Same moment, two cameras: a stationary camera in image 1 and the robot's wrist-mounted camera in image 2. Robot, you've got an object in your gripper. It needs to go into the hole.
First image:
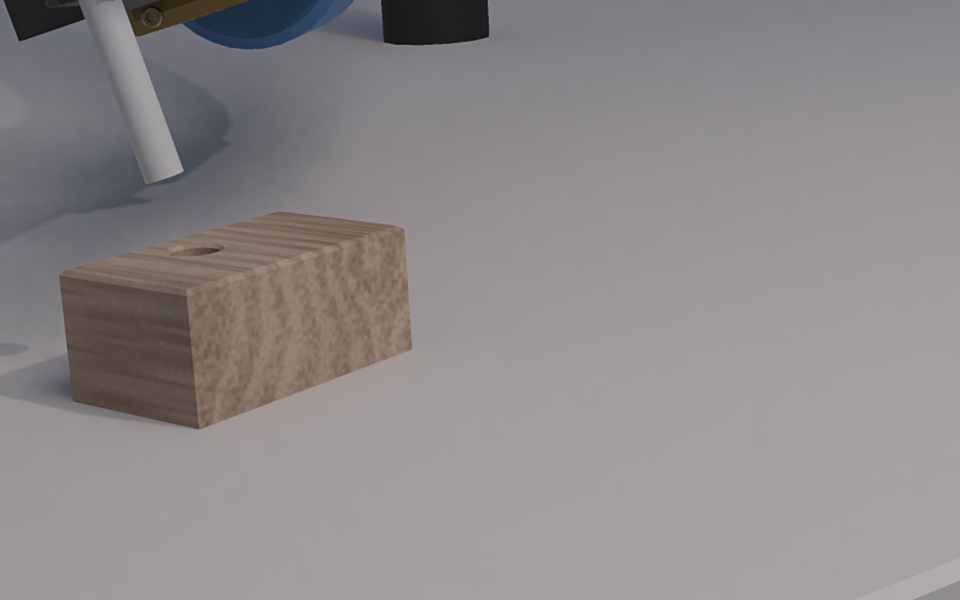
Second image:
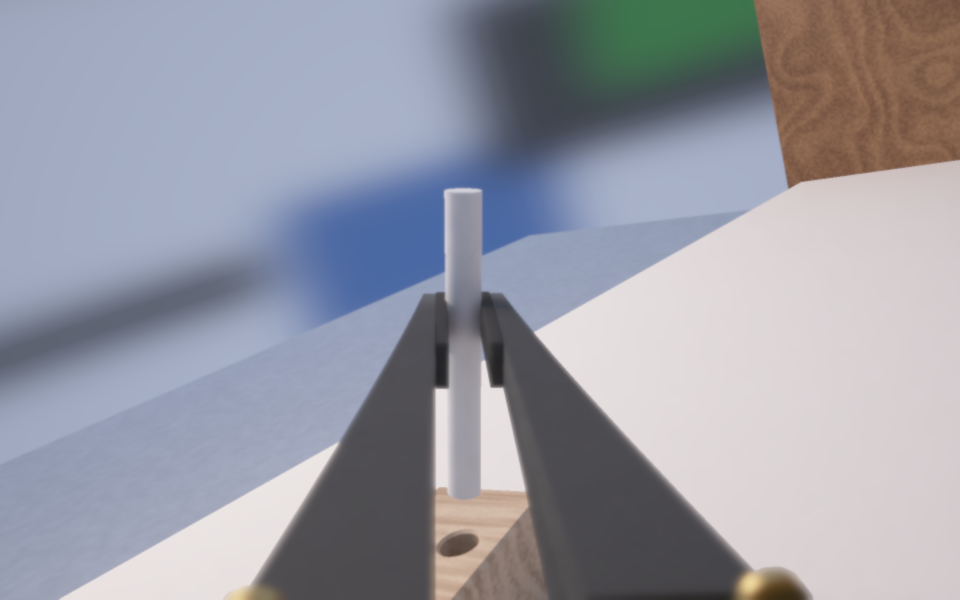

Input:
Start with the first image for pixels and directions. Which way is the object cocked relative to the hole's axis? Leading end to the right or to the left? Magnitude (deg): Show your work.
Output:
Leading end at [164, 177]
30 mm back along its center line: [107, 21]
If it were straight, that would be at [149, 13]
The difference has a component of 42.2 px to the left
At about 5.62 px/mm, that's 42.2 / 5.62 = 7.5 mm
Its tail end leans asin(7.5 / 30) = 14° that way, so its leading end points to the right
=> 14 degrees right

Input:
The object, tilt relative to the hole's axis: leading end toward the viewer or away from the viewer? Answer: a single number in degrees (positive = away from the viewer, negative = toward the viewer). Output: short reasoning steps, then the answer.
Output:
If it were straight, the object would be seen about 80° from end-on
It's seen about 86° from end-on
Its tail end leans 86 - 80 = 6° away from the viewer, so its leading end points toward the viewer
=> -6

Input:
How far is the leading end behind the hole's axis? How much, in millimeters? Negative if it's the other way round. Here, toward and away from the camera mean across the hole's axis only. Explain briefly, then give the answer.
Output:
The first image: leading end at [164, 177], hole at [194, 249]
The second image: leading end at [464, 491], hole at [458, 542]
Let g be the gap along the axis, d the offset away from the first image's camera, and s the offset to the right in the first image
s ≈ -4.2 mm
In the first image it looks 13.7 mm out along the axis: 0.98 g + 0.21 d = 13.7
In the second image it looks 9.8 mm out along the axis: 0.87 g - 0.49 d - 0.04 s = 9.8
Solving: g = 13.2 mm, d = 3.7 mm
=> 3.7

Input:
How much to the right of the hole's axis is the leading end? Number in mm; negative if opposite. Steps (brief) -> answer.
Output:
Leading end at [164, 177], hole at [194, 249]
Gap along the axis ≈ 13.2 mm
Pushed straight in, it lands at [171, 247]
Its miss has a component of 23.0 px to the left
Scale that way ≈ 5.48 px/mm
Offset = 23.0 / 5.48 = 4.2 mm
=> -4.2

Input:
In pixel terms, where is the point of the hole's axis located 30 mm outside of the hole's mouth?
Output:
[179, 87]

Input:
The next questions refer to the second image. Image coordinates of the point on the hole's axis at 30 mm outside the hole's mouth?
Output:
[420, 423]

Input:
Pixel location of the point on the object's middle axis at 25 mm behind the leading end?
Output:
[463, 384]

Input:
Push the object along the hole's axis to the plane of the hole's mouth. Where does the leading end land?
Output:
[480, 543]

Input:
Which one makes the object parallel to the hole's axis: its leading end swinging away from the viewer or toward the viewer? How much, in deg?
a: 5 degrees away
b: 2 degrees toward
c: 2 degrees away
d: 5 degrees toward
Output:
d

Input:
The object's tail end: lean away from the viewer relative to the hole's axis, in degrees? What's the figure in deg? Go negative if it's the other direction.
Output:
-5
